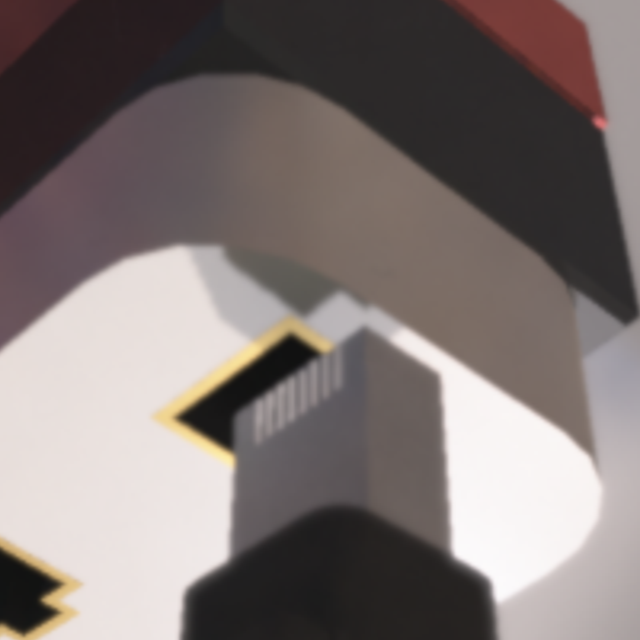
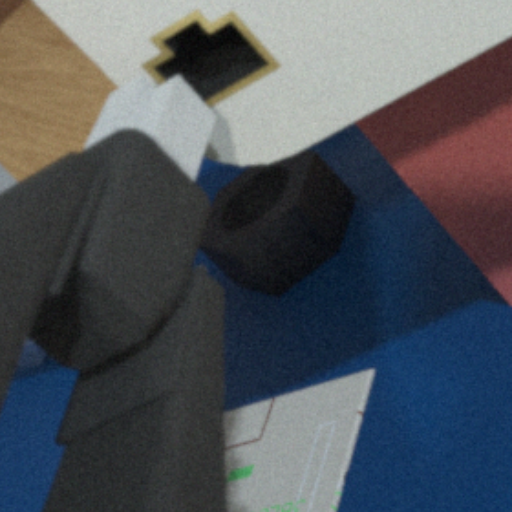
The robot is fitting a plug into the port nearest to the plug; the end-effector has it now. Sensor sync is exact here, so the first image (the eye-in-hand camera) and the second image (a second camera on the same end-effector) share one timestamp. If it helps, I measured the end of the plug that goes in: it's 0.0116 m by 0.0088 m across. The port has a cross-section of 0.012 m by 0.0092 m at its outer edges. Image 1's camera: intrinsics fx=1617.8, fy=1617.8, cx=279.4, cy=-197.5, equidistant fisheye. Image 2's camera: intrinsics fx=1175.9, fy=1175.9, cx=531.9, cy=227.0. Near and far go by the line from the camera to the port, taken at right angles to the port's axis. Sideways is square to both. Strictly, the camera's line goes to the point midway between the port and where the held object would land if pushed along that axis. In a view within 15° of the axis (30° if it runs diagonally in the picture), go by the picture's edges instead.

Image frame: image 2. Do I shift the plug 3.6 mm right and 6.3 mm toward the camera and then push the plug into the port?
Not yet. Tilt the plug's rear end 2° away from the camera, pivoting on its tip. Then make that move, and push it straight in.
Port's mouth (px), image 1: [268, 400]
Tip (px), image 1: [337, 392]
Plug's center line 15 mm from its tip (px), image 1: [338, 588]
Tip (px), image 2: [159, 117]
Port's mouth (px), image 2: [211, 65]
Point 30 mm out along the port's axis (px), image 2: [159, 227]
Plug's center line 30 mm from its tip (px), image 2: [93, 280]
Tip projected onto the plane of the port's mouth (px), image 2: [167, 96]
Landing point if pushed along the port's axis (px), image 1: [338, 342]
